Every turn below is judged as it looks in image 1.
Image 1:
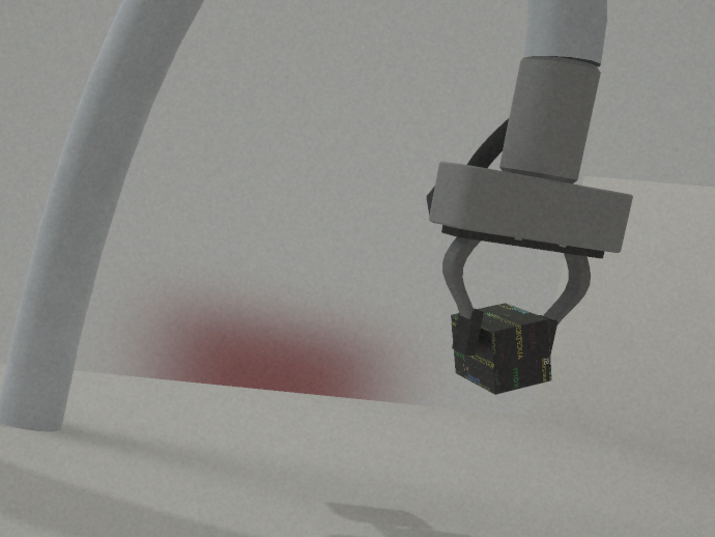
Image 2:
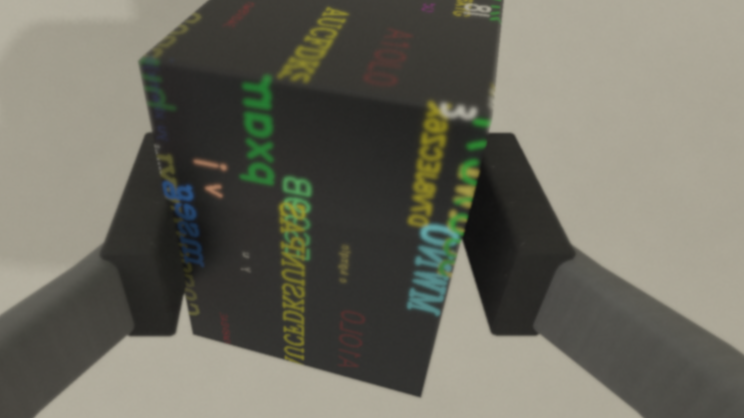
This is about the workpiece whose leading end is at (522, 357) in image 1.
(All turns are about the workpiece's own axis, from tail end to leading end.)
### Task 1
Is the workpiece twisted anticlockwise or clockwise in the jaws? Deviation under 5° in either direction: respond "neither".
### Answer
anticlockwise
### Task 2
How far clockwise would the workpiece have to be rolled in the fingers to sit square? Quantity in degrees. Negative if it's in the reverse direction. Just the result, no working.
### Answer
18
